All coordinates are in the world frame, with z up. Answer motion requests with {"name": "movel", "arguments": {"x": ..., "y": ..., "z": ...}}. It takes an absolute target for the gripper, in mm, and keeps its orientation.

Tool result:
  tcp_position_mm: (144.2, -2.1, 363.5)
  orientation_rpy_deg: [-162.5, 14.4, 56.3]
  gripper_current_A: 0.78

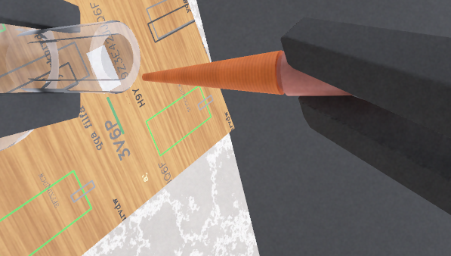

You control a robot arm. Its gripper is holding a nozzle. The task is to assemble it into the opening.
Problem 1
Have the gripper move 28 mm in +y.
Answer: {"name": "movel", "arguments": {"x": 144.2, "y": 25.9, "z": 363.5}}
